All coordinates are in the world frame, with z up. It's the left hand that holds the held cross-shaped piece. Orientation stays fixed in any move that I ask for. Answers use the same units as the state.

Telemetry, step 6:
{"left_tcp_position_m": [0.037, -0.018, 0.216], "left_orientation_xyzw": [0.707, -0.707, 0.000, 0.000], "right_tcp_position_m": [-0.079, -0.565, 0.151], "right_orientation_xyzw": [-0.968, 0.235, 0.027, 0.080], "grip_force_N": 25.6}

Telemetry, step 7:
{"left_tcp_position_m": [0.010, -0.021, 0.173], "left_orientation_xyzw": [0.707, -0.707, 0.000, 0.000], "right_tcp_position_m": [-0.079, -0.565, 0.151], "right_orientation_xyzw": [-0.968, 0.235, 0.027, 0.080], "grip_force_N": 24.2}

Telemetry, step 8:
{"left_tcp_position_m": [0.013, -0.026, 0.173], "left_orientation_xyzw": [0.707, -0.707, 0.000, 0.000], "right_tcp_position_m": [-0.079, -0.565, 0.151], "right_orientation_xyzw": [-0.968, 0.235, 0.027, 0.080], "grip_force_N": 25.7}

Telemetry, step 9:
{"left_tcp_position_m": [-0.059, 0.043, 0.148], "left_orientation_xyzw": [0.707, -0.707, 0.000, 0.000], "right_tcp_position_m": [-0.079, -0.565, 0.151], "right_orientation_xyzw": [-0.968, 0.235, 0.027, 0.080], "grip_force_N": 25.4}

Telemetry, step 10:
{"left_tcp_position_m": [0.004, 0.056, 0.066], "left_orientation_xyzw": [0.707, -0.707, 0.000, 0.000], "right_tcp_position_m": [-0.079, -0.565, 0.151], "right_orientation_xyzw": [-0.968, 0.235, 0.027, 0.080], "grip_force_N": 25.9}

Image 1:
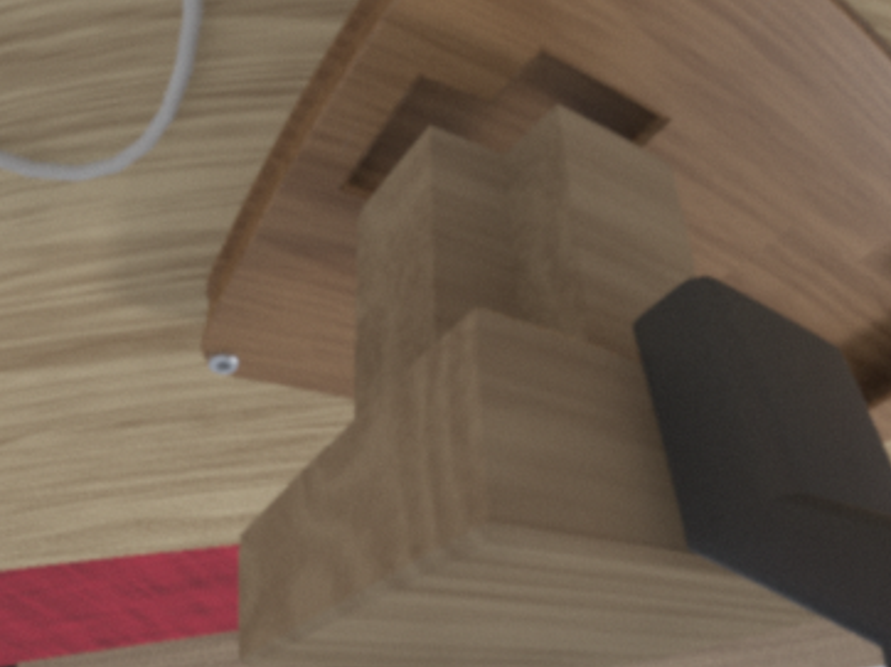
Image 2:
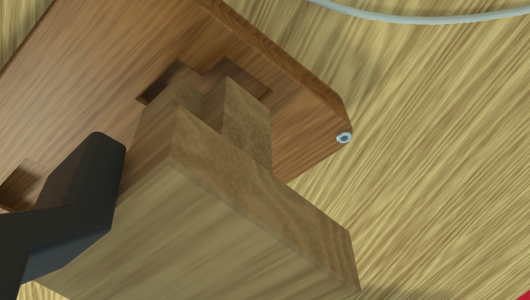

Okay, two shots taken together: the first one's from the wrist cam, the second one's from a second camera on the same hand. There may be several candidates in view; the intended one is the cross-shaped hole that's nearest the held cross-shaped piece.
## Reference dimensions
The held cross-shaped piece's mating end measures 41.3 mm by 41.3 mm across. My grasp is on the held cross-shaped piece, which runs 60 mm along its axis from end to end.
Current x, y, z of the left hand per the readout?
[0.004, 0.056, 0.066]
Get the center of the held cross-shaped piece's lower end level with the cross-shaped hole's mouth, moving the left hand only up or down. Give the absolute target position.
[0.004, 0.056, 0.058]
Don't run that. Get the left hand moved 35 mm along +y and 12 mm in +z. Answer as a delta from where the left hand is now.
[0.000, 0.035, 0.012]
